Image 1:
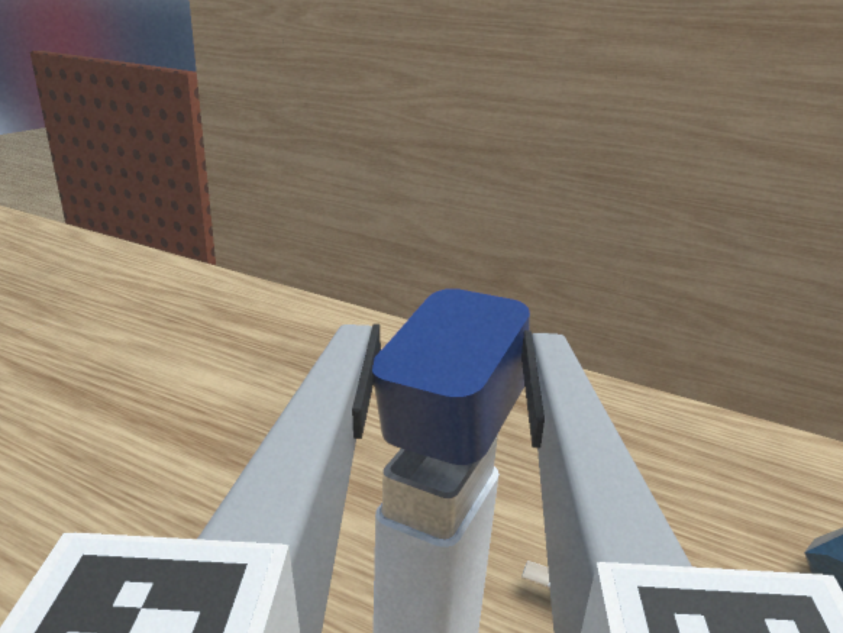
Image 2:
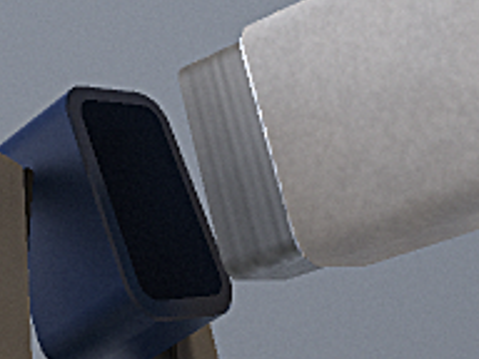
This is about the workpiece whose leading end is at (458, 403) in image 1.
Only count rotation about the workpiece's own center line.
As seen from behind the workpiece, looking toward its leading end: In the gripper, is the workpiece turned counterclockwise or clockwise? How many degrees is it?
Clockwise, 23°

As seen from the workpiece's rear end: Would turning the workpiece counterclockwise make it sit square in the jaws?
Yes
